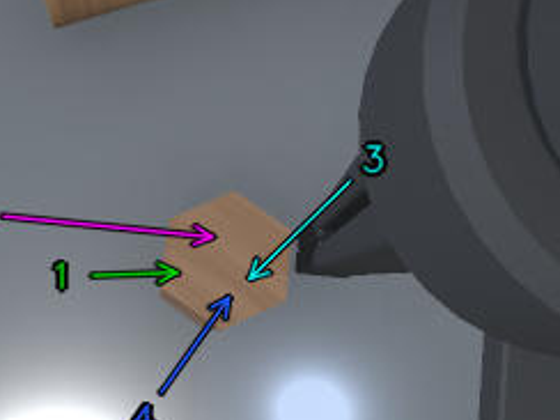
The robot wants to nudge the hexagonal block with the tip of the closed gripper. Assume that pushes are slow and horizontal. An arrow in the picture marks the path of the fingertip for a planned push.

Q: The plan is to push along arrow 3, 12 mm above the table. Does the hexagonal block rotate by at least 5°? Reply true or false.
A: true
